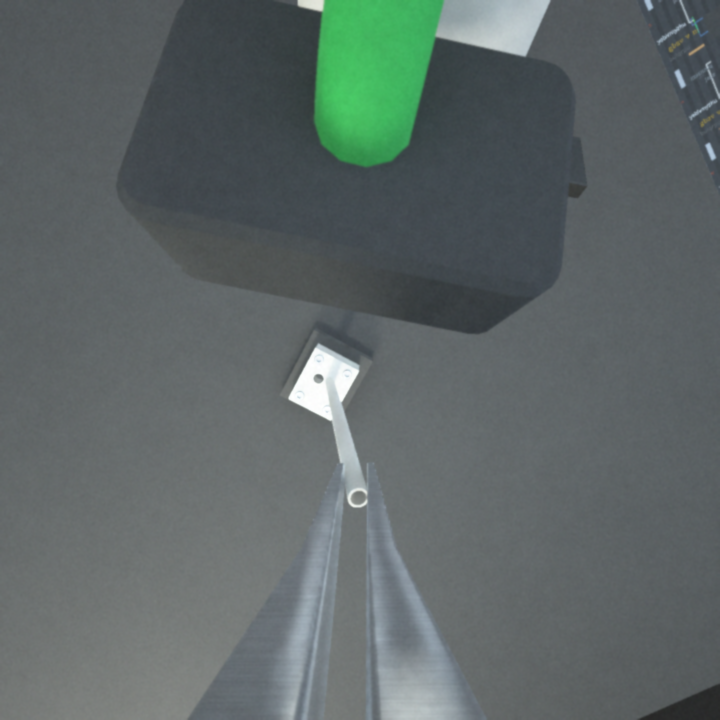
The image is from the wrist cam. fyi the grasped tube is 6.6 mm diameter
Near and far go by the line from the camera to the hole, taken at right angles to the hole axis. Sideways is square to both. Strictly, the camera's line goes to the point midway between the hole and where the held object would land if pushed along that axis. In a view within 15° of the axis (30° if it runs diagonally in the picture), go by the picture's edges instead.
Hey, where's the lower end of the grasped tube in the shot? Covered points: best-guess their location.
[329, 382]

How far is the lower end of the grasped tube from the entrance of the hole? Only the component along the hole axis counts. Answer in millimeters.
0.7 mm

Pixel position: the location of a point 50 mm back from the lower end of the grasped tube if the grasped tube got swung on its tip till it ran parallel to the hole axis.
[320, 410]

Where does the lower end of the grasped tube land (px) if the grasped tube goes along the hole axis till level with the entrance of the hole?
[329, 381]

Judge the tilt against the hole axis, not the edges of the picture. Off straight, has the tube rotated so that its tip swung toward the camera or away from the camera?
Away from the camera

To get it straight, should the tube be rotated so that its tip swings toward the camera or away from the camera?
Toward the camera

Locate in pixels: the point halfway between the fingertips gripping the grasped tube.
[356, 472]

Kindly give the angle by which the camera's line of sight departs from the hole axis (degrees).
18 degrees

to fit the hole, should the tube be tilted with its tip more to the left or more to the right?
right

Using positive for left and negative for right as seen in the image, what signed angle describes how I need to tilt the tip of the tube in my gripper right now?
-8°

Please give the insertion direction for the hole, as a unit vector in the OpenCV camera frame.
[0.01, -0.23, 0.97]

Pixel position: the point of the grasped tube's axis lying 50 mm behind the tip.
[336, 407]

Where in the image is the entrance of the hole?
[318, 378]

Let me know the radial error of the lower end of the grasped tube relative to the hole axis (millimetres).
7.6 mm
